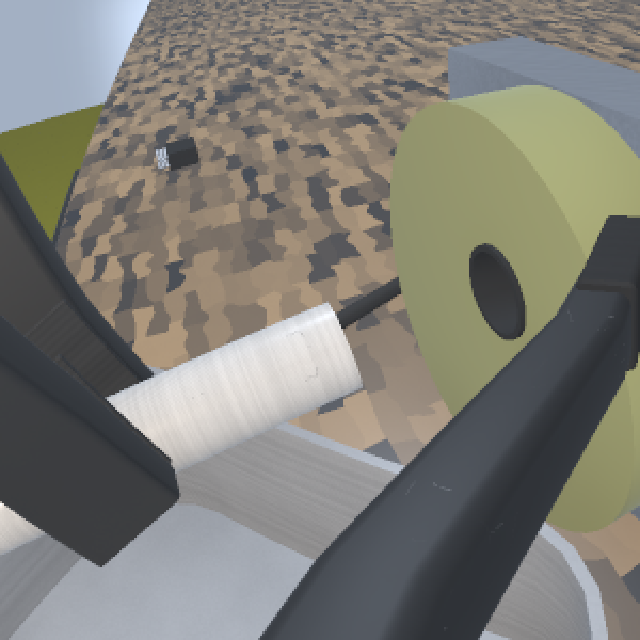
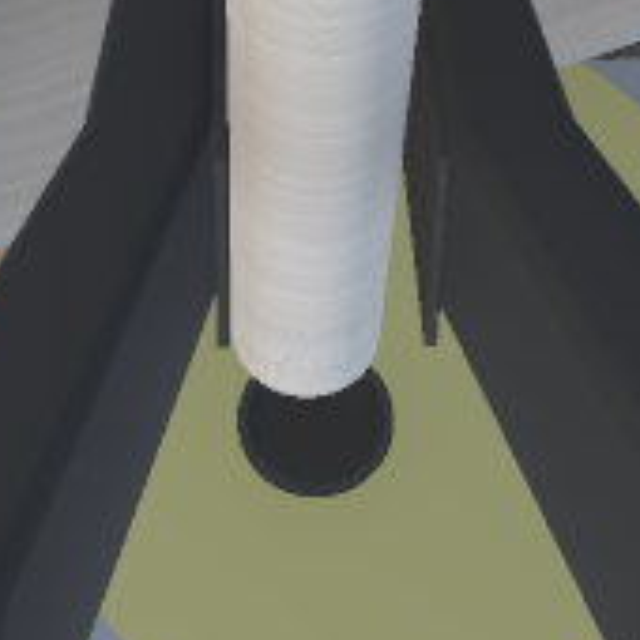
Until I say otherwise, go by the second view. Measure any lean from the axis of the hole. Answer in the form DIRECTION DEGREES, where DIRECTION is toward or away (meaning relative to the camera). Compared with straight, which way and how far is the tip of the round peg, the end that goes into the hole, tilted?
toward 5

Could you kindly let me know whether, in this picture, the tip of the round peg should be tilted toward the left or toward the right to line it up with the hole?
The tip should be tilted toward the right.

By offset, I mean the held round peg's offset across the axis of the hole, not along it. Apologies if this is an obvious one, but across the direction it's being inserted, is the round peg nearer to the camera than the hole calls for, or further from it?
nearer
